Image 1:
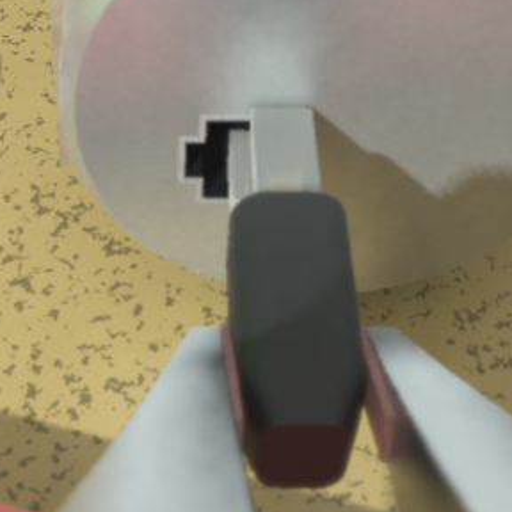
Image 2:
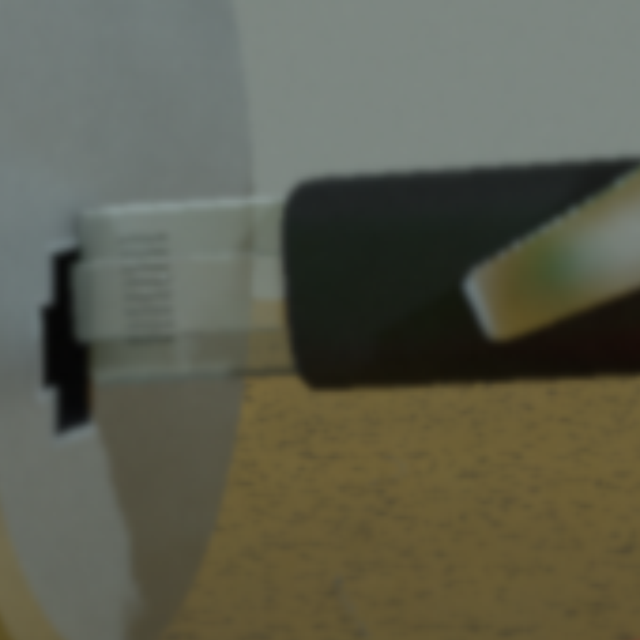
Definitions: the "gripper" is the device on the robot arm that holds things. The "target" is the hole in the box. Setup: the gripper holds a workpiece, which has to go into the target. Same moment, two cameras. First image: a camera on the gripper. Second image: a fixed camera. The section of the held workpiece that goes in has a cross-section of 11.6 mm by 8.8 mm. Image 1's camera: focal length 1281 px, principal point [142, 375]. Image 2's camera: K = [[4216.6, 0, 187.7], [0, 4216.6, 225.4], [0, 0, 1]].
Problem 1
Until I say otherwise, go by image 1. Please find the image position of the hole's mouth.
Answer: [234, 160]

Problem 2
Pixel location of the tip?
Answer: [277, 147]

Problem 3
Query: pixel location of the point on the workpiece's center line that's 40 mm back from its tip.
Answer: [299, 421]

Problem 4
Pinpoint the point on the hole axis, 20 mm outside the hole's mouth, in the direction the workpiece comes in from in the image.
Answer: [241, 291]

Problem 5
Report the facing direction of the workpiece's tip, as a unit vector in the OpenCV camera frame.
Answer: [0.02, -0.76, 0.65]

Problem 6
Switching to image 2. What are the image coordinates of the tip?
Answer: [100, 295]

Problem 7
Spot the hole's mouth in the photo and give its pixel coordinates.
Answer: [70, 339]

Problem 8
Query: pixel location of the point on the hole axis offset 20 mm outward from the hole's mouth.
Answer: [357, 342]

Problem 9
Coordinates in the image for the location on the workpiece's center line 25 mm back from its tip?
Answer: [454, 276]

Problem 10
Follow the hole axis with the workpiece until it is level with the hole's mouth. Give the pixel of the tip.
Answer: [93, 295]

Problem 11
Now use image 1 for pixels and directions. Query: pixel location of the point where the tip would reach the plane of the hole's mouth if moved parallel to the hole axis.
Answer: [277, 144]

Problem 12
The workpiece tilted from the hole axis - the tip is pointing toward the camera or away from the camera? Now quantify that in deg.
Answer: away, 3 degrees

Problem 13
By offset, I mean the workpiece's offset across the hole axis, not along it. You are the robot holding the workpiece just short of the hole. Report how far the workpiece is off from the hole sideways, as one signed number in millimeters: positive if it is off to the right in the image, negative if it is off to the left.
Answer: +5 mm

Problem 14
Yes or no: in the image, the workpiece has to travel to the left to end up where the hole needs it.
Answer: Yes

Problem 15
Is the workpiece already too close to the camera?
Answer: Yes

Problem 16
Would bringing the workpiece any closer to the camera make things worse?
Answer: Yes

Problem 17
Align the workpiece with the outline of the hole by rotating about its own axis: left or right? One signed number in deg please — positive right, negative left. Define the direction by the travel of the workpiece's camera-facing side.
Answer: 0
